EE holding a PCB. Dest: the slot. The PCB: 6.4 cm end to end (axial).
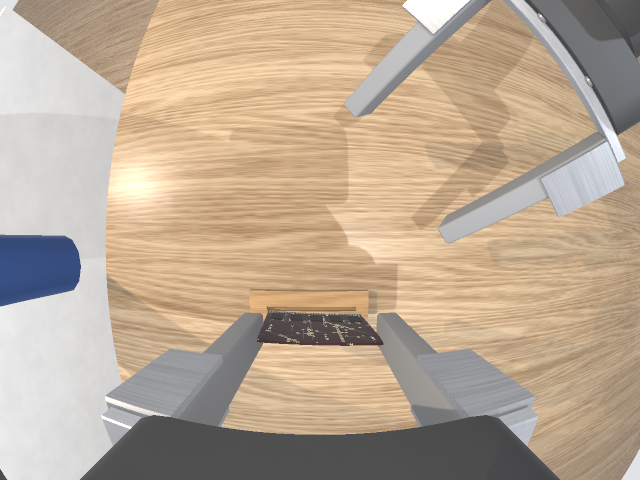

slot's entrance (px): [311, 309]
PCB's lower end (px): [314, 314]
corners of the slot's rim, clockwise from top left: [267, 306], [356, 307], [355, 311], [267, 310]
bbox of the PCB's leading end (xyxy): [270, 310, 358, 316]
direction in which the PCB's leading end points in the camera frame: [-0.08, 0.00, 1.00]
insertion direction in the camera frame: [0.00, 0.00, 1.00]
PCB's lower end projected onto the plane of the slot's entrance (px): [315, 309]
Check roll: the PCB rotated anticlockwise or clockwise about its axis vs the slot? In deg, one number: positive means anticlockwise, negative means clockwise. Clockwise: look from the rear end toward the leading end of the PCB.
-3
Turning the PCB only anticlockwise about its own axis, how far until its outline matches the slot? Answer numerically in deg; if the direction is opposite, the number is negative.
3
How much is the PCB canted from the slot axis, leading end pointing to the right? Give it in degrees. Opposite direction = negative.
-5
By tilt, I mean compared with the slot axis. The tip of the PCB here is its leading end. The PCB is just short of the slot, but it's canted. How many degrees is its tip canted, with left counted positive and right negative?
+5°
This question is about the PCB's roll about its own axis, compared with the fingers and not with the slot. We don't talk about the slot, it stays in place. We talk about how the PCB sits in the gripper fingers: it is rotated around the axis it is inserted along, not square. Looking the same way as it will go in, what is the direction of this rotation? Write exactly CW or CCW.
CW
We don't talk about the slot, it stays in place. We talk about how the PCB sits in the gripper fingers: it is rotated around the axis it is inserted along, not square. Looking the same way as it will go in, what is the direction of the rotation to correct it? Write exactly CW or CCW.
CCW
